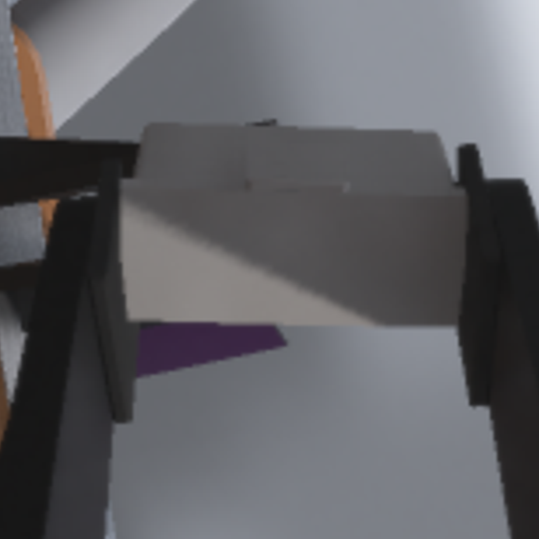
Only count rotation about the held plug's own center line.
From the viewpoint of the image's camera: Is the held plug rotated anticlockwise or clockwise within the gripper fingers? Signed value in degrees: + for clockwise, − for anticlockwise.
4
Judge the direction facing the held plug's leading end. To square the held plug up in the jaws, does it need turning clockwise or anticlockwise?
Clockwise
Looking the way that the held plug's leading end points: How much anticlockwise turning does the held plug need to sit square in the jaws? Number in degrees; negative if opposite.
4
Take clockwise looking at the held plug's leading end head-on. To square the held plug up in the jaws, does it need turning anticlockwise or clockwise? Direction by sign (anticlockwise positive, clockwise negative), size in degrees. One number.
-4
